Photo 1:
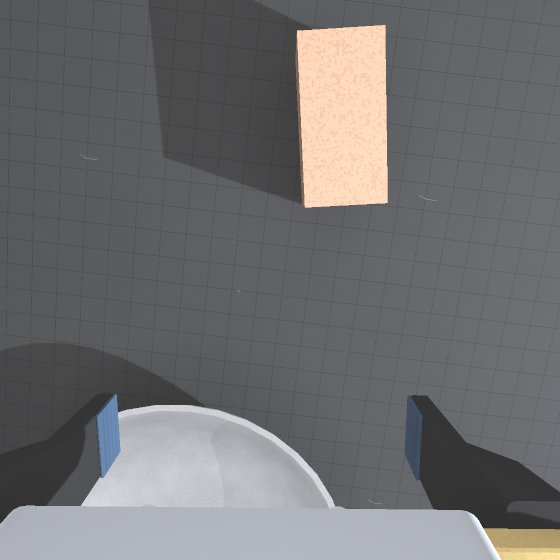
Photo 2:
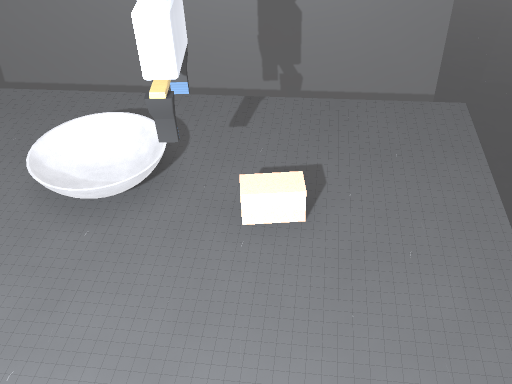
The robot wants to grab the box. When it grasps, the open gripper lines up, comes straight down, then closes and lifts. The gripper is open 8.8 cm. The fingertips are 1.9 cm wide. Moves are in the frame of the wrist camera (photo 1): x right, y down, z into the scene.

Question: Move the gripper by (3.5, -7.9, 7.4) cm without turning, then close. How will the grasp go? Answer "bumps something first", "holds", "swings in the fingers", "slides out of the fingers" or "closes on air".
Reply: holds

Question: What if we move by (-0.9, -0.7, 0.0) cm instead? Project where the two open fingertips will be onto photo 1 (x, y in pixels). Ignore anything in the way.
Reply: (89, 398) and (376, 400)
